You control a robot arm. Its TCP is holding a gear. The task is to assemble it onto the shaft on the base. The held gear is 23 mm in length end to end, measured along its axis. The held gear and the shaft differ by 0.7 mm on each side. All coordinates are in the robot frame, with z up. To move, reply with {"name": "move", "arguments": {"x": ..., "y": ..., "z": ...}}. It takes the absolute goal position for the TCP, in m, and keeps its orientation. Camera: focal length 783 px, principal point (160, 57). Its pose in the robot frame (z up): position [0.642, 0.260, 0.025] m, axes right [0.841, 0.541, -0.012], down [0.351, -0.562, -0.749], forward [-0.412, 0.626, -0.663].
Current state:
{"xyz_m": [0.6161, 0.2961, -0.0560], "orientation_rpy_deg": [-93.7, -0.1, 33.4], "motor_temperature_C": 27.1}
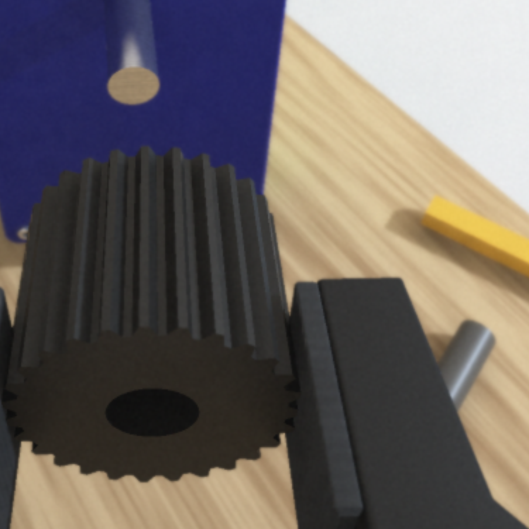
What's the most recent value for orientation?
[-93.7, -0.1, 33.4]
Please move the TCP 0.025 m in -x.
{"name": "move", "arguments": {"x": 0.5911, "y": 0.2961, "z": -0.0560}}
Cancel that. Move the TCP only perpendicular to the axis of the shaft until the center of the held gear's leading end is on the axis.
{"name": "move", "arguments": {"x": 0.6155, "y": 0.2957, "z": -0.0600}}
